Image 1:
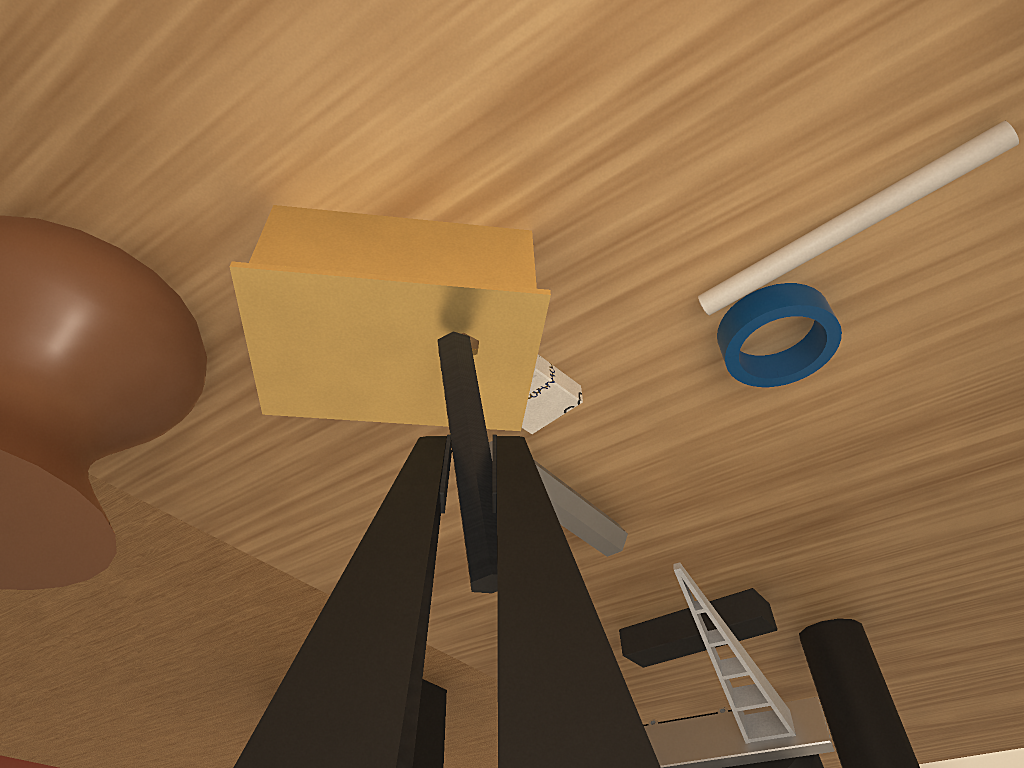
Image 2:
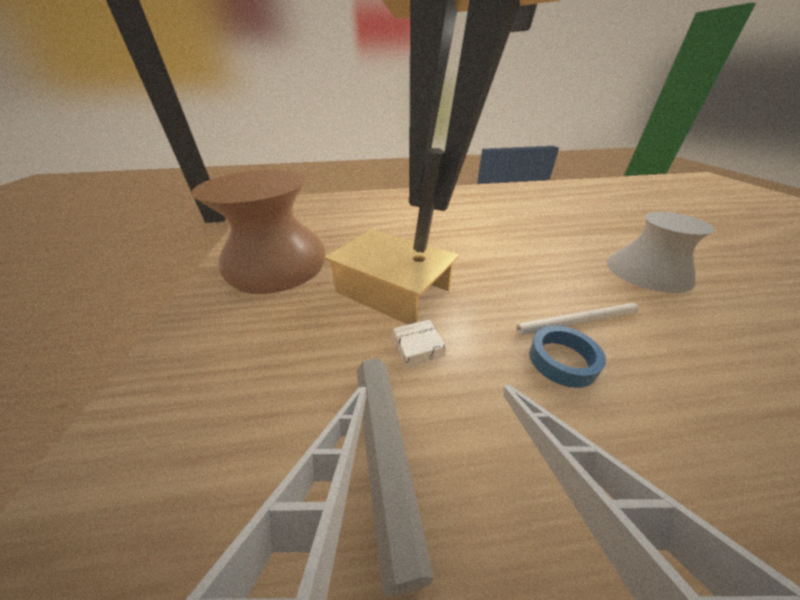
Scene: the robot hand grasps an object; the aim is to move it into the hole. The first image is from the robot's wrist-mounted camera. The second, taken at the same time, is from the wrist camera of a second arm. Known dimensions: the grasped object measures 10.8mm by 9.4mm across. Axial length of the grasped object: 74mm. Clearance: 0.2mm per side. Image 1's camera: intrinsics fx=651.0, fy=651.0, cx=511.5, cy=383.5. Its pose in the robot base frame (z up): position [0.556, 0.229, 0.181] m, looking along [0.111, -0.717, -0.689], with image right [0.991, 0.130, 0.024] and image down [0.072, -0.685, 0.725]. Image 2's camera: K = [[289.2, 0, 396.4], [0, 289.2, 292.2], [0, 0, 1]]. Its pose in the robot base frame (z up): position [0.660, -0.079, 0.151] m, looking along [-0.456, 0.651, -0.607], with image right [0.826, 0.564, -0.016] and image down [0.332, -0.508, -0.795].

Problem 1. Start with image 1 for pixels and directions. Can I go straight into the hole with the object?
No. Swing the object's back end 9° left and 4° to the near side, pivoting on its tip. Turn it 6° clockwise, as seen from its back end. Shift the object 2.5 mm right and 5.5 mm to the far side. Then guide it straight in.
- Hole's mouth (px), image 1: x=462, y=346
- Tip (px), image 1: x=453, y=344
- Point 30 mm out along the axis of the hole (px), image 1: x=459, y=421
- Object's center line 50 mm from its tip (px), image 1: x=477, y=491
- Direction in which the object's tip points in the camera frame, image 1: [-0.17, -0.76, 0.62]
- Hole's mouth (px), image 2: x=419, y=258
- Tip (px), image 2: x=419, y=249
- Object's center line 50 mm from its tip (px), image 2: x=430, y=188
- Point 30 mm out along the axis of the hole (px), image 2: x=420, y=222
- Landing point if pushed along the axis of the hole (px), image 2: x=419, y=254
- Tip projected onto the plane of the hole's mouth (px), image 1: x=454, y=332
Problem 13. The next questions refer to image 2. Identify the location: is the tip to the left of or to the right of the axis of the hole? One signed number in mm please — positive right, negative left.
+0.3
